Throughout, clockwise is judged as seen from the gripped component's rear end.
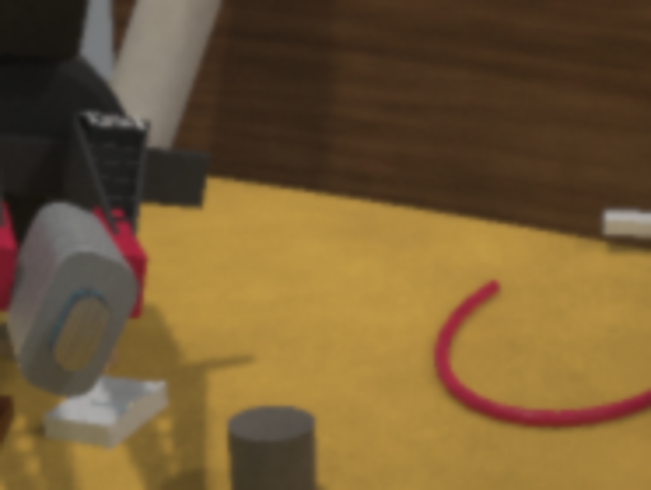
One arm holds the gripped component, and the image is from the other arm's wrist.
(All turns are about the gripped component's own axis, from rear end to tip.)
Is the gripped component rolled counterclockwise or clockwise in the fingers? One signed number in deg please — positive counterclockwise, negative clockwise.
19
